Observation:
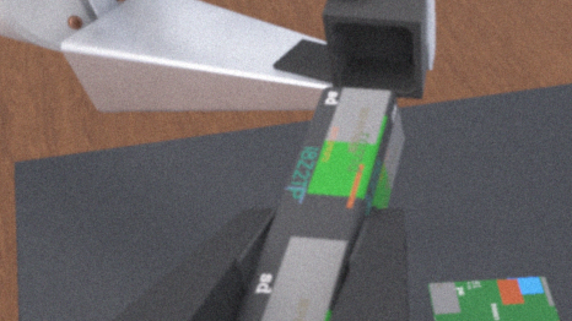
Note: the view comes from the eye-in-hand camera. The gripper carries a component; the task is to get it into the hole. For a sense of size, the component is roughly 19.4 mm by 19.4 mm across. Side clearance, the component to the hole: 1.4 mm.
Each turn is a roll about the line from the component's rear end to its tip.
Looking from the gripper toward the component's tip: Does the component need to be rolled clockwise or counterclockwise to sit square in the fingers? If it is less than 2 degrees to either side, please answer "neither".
neither
